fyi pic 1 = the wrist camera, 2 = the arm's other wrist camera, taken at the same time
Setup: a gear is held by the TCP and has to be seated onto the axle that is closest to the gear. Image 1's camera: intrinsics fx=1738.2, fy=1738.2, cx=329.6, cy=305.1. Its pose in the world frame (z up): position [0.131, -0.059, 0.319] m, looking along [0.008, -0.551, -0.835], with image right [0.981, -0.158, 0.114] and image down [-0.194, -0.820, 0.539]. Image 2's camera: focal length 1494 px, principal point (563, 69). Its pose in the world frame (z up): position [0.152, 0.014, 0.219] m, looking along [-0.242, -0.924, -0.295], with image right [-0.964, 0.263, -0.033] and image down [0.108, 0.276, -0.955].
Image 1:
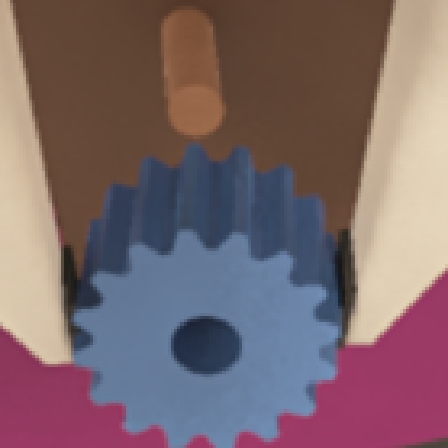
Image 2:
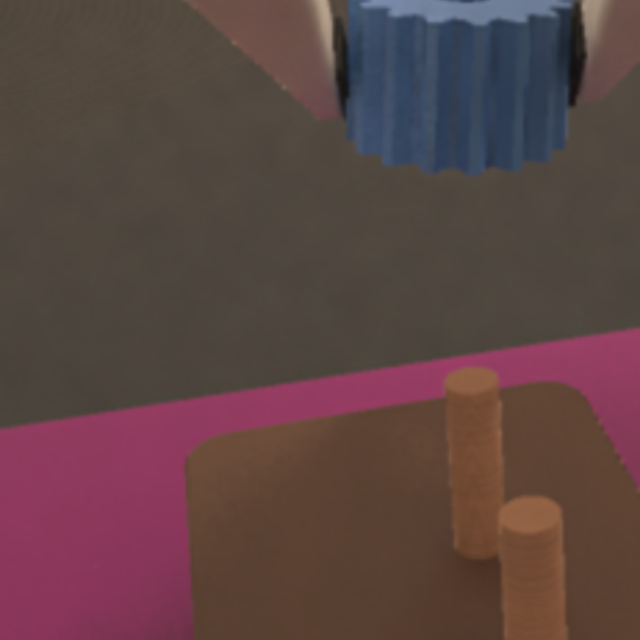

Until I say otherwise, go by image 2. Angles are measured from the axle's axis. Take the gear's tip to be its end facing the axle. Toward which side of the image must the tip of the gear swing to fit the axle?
Right
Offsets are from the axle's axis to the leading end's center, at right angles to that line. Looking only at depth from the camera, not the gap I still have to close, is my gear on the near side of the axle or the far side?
It's on the far side.
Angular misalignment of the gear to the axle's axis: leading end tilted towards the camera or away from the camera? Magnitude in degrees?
0°
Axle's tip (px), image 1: (196, 111)
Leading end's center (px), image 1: (212, 253)
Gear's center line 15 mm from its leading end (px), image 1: (207, 330)
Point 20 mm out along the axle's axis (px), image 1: (204, 189)
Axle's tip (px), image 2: (471, 380)
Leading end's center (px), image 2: (456, 136)
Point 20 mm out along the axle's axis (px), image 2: (463, 236)
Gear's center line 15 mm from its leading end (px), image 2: (461, 17)
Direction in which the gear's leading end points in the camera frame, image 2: [-0.06, 0.96, 0.28]
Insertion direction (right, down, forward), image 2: [0.03, 0.95, 0.29]
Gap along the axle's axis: 32.8 mm
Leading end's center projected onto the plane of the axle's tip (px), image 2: (470, 377)
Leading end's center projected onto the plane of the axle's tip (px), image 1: (196, 117)
